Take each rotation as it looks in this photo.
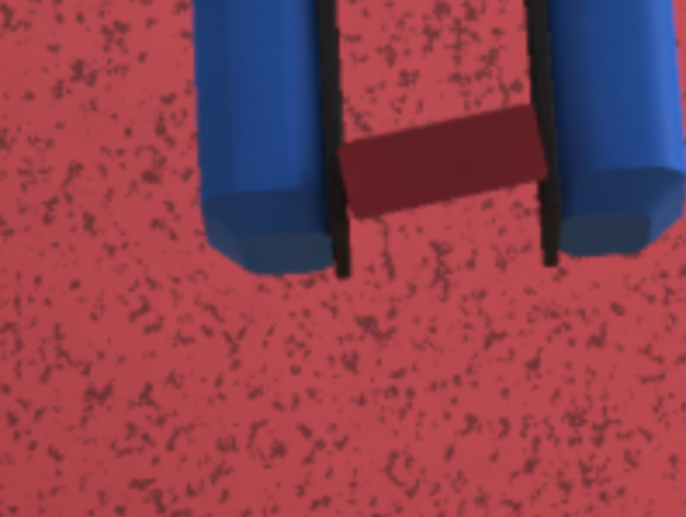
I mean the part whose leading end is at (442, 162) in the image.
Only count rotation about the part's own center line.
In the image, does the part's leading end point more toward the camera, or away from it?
toward
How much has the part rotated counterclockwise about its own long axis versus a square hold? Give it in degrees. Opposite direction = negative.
9
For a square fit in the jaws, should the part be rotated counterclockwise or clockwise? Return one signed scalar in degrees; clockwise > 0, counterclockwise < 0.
9
